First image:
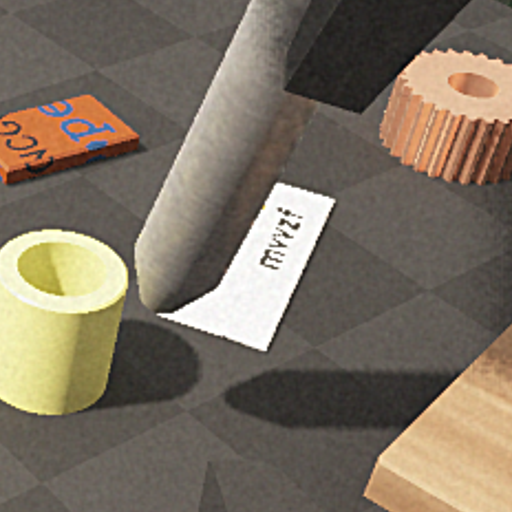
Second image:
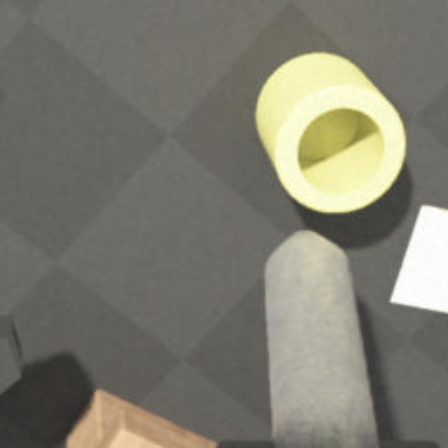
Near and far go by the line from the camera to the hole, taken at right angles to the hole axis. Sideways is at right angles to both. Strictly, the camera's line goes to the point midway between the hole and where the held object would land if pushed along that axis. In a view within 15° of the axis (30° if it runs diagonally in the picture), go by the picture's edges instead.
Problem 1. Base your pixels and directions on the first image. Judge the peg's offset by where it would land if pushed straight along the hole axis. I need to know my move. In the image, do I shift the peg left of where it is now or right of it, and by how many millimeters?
Left of it, 14.7 mm
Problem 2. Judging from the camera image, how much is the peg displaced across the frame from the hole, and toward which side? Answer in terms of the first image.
14.7 mm toward the right
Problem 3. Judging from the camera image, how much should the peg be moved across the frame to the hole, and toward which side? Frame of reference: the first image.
14.7 mm toward the left
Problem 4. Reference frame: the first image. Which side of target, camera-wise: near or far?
Near.
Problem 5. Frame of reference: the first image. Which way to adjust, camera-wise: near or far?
Far.
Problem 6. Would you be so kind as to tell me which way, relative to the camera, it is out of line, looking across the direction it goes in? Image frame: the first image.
Toward the camera
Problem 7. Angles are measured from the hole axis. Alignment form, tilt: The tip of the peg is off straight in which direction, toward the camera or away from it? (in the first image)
The tip is off straight by 6° away from the camera.
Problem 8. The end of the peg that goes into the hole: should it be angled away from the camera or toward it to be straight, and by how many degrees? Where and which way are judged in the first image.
Toward the camera, 6°
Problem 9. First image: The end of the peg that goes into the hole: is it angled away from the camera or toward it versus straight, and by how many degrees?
Away from the camera, 6°
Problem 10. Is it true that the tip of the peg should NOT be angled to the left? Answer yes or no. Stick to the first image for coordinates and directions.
yes
